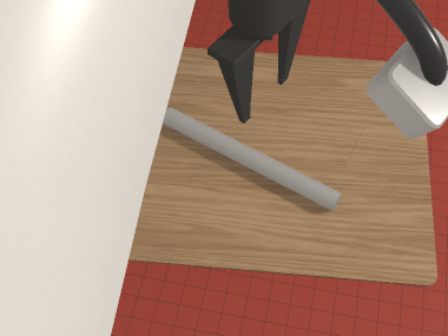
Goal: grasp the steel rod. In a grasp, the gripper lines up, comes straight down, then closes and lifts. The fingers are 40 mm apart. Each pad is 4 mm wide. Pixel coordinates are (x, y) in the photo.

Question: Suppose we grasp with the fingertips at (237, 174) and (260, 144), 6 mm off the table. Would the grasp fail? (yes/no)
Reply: no
